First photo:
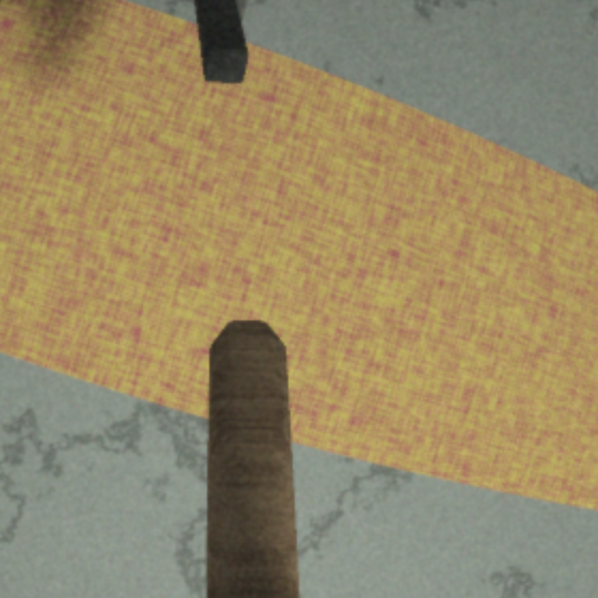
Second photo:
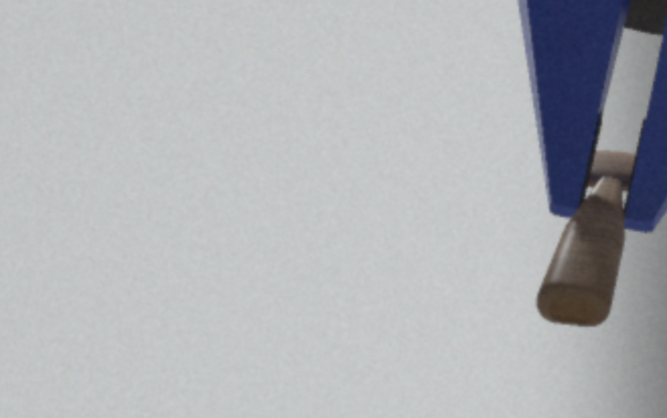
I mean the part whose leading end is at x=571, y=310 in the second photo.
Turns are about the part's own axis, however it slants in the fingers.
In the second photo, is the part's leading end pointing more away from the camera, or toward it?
toward
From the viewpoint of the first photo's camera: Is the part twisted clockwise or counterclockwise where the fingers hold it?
clockwise
